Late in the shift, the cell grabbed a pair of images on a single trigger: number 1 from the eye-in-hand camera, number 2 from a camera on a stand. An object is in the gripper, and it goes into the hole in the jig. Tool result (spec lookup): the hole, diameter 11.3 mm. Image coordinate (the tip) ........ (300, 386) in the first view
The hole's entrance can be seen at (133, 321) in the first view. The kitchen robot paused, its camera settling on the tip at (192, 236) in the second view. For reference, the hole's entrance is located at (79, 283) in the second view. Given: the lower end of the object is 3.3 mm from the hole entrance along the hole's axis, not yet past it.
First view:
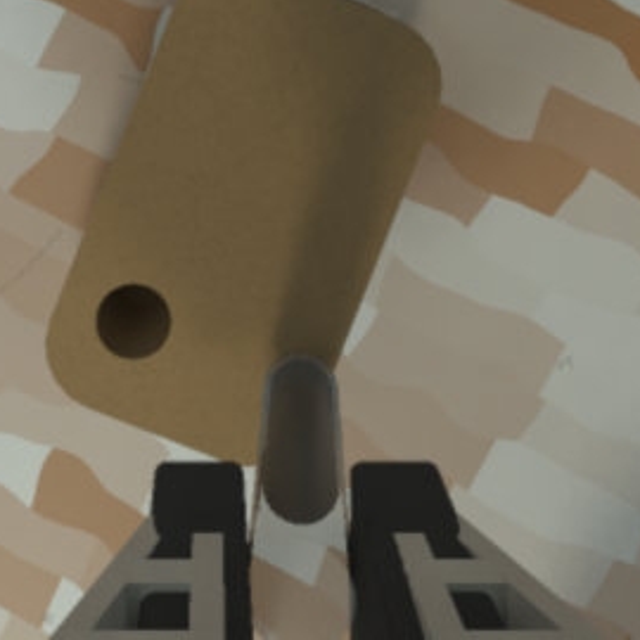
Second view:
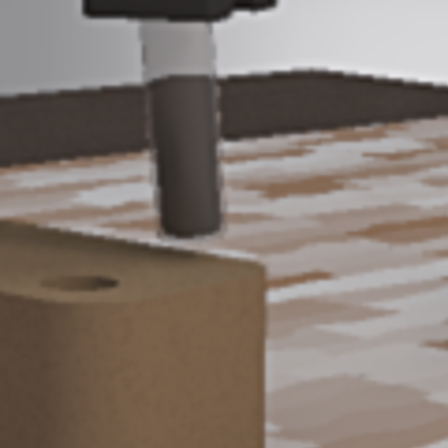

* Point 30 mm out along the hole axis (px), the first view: (108, 442)
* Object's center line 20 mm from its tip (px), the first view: (300, 466)
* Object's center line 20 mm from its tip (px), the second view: (182, 105)
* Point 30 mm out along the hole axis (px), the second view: (80, 72)
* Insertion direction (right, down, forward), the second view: [-0.02, 0.99, 0.12]
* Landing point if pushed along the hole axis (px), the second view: (191, 258)
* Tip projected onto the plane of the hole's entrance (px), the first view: (298, 374)

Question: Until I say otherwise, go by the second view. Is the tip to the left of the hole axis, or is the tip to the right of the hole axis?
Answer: Right

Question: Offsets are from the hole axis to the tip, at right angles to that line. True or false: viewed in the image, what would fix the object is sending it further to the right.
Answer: False

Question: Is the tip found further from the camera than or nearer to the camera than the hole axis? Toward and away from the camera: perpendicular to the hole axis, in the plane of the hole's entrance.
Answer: Further

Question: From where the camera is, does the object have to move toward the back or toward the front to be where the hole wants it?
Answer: front

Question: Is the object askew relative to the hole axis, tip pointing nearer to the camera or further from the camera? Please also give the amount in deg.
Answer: 5° further

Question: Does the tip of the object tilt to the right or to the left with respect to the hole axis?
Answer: Right

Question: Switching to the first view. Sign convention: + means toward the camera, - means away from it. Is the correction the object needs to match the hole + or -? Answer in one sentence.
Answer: The correction is +.

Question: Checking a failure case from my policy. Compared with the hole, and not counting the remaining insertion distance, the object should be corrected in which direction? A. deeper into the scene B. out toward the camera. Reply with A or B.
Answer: B
